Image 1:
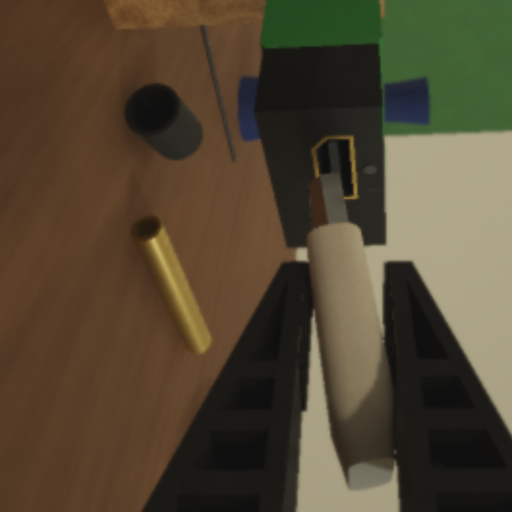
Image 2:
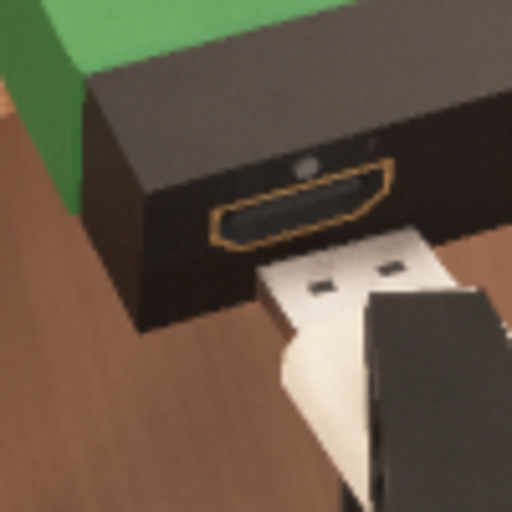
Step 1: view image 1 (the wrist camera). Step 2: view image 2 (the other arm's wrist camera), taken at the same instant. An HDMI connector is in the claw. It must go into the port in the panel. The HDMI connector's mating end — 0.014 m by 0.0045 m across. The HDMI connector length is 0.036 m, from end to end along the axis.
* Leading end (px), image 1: (324, 201)
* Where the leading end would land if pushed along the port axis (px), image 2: (306, 219)
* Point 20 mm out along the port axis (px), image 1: (333, 292)
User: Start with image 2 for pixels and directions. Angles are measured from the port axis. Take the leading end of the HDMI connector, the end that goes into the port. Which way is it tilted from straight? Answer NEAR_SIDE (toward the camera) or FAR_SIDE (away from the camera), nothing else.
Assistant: FAR_SIDE
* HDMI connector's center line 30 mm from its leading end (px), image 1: (361, 418)
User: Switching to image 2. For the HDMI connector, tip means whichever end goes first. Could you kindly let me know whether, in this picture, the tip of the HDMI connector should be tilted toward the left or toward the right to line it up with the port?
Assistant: The tip should be tilted toward the right.
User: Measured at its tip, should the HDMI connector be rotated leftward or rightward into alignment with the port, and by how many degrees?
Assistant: Rightward, 4°
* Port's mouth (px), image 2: (301, 209)
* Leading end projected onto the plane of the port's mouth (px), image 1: (325, 172)
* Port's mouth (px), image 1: (335, 169)
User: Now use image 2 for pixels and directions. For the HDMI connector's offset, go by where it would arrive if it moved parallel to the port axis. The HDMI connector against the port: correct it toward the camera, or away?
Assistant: toward the camera
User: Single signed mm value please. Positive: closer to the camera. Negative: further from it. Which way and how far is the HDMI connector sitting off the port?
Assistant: -1.7
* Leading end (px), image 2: (332, 267)
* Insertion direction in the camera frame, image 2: [-0.41, -0.70, 0.58]
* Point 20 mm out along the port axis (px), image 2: (402, 393)
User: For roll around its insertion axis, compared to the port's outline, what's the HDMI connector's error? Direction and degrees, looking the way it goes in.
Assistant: Clockwise 3°
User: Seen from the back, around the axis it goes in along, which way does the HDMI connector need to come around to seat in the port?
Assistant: Counterclockwise
